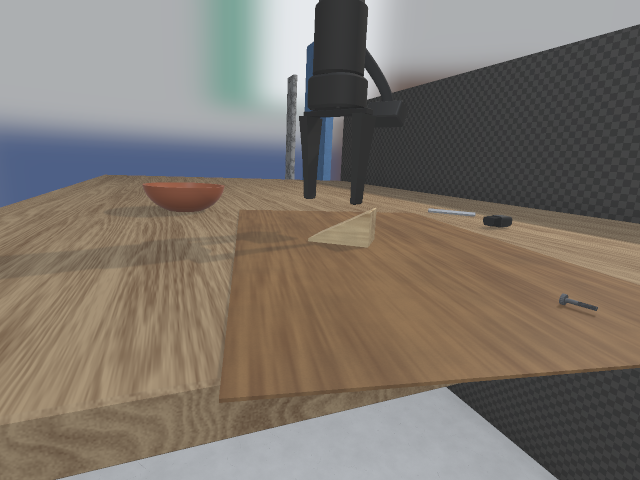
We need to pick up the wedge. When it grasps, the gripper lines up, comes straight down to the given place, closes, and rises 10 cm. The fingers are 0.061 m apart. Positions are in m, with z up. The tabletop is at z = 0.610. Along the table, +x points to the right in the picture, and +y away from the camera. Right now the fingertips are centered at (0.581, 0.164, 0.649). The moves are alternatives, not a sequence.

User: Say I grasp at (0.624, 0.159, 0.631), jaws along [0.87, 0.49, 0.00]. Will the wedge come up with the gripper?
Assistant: No

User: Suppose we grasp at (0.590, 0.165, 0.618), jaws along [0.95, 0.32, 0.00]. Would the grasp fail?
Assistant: Yes.

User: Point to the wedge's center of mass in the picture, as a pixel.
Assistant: (351, 230)

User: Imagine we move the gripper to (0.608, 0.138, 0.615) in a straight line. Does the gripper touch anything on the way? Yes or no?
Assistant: Yes
